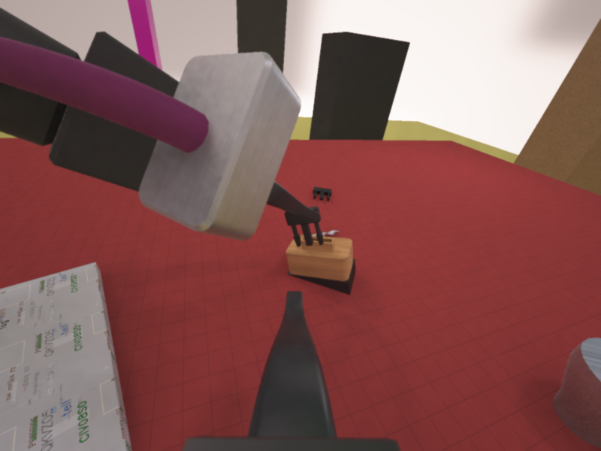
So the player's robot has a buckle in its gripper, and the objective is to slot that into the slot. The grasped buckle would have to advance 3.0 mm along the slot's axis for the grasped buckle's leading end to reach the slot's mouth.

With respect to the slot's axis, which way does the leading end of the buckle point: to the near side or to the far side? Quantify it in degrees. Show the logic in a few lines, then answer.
If it were straight, the buckle would be seen about 56° from end-on
It's seen about 66° from end-on
Its rear end leans 66 - 56 = 10° to the far side, so its leading end points to the near side
=> Near side, 10 degrees

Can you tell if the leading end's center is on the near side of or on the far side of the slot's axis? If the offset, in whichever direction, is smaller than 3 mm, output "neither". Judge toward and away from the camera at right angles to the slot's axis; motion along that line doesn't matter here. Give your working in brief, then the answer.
Leading end at (310, 244), slot at (317, 239)
Gap along the axis ≈ 3.0 mm
Pushed straight in, it lands at (310, 247)
Its miss has a component of 6.7 px to the near side
Scale that way ≈ 0.5 px/mm
Offset = 6.7 / 0.5 = 13.4 mm
=> Near side

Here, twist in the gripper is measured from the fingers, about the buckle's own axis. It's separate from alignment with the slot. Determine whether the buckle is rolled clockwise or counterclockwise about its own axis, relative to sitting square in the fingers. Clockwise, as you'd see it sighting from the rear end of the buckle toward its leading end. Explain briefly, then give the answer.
Across its leading end, its midline runs from (297, 245) to (323, 243)
Square in the fingers, that would run from (301, 242) to (319, 246)
So it's rolled about 27° counterclockwise
=> Counterclockwise

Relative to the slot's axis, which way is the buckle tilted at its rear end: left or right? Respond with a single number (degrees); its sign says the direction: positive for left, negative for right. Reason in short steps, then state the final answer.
Leading end at (310, 244)
30 mm back along its center line: (303, 219)
If it were straight, that would be at (307, 220)
The difference has a component of 3.9 px left
At about 0.97 px/mm, that's 3.9 / 0.97 = 4.0 mm
Its rear end leans asin(4.0 / 30) = 8° that way, so its leading end points right
=> 8

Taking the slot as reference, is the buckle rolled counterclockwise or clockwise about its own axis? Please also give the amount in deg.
0 degrees

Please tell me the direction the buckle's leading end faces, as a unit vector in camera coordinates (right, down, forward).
[0.26, 0.91, 0.34]

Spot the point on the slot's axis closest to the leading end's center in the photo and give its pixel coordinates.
(317, 237)
